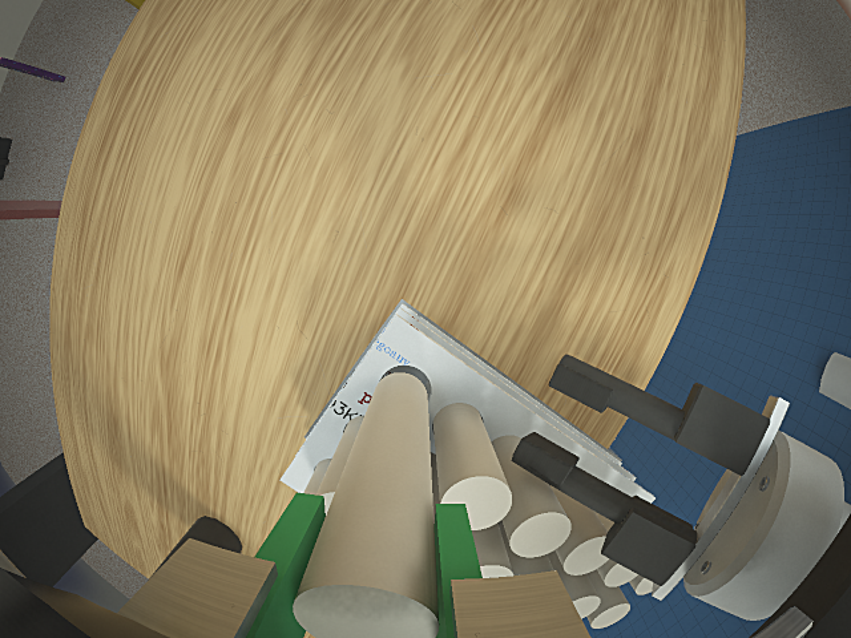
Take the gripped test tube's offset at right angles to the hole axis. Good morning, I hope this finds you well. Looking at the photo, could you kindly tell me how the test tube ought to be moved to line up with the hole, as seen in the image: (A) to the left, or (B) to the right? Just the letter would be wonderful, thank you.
B
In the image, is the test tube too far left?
Yes
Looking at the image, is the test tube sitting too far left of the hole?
Yes
